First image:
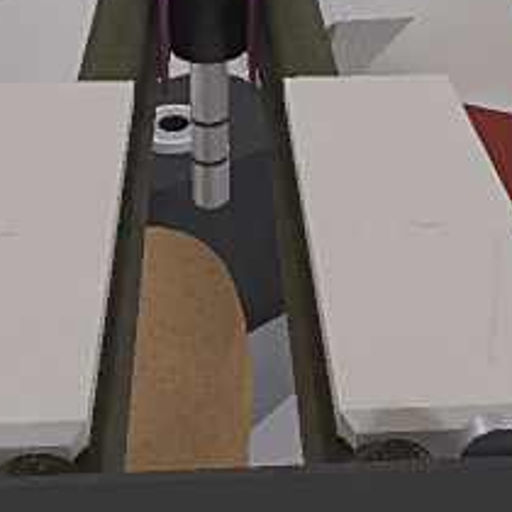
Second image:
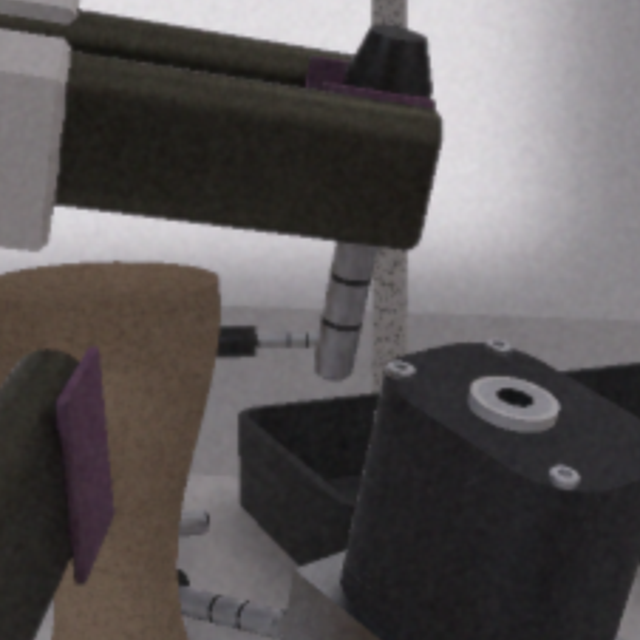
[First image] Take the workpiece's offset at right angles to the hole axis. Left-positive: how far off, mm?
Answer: -7 mm
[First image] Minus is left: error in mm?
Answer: 7 mm
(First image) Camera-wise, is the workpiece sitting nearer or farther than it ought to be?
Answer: nearer
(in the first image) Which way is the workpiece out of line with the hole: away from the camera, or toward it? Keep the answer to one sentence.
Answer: It is out of line toward the camera.
